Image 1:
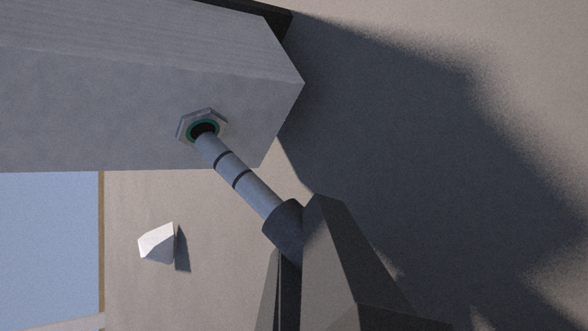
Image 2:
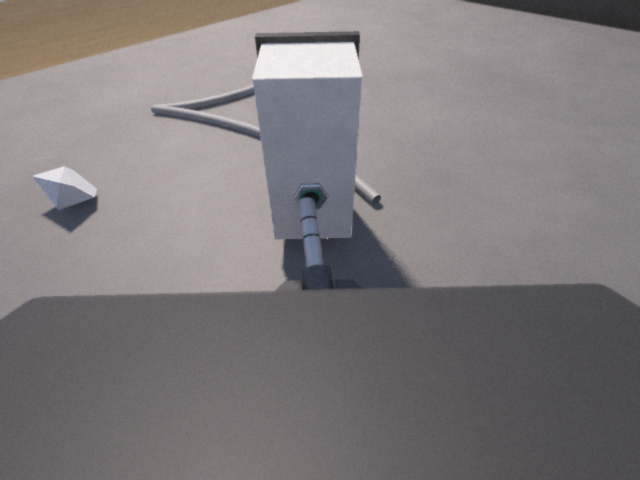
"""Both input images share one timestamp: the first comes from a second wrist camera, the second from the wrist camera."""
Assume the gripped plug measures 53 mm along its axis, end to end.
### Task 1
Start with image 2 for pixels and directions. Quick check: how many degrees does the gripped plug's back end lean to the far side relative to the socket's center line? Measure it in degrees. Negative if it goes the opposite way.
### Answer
+20
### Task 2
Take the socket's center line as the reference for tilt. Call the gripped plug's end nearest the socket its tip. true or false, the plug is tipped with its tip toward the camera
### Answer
true
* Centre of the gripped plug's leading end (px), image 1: (202, 139)
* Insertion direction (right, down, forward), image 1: [-0.39, -0.75, 0.54]
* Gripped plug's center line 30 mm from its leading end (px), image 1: (279, 216)
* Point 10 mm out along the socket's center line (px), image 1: (213, 160)
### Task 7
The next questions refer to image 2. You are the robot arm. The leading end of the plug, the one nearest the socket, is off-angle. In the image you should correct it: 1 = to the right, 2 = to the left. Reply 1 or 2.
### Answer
1
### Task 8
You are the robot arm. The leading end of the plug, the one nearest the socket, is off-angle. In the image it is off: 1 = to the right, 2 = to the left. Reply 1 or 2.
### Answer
2
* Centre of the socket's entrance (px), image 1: (202, 131)
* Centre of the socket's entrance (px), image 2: (310, 198)
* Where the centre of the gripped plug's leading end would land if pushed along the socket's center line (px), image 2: (306, 198)
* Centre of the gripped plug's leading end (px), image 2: (306, 200)
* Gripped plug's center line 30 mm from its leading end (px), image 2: (316, 270)
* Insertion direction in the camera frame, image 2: [-0.02, -0.70, 0.71]
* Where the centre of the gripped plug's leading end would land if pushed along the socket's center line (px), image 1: (201, 136)
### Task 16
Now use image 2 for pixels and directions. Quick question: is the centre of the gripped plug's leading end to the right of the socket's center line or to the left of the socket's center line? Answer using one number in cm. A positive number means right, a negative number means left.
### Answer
-0.2
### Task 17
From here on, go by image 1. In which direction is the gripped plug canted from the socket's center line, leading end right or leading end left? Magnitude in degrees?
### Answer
Left, 20°
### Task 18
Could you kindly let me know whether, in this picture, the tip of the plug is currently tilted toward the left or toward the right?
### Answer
The tip is tilted toward the left.
